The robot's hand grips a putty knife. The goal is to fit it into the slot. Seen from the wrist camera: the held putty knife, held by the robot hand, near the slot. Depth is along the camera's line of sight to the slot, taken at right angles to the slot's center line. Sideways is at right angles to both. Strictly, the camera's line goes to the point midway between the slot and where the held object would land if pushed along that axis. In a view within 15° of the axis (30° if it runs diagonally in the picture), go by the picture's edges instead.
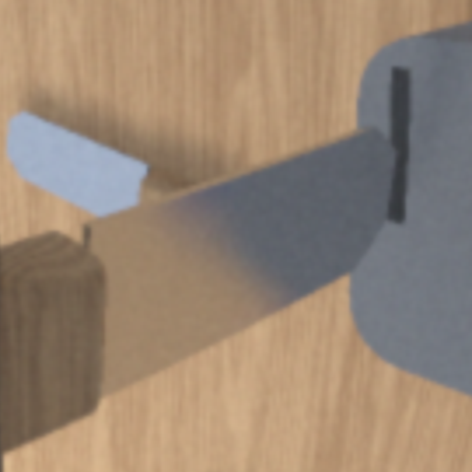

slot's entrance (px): [398, 147]
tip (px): [389, 187]
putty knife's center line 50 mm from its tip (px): [172, 283]
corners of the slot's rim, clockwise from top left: [391, 66], [411, 68], [404, 225], [384, 220]
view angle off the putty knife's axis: 35 degrees
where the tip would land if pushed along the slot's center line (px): [406, 178]
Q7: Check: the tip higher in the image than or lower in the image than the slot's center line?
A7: lower
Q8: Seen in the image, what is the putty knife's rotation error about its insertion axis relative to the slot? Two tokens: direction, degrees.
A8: clockwise 6
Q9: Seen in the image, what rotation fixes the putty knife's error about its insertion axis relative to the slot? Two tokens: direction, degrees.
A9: anticlockwise 6
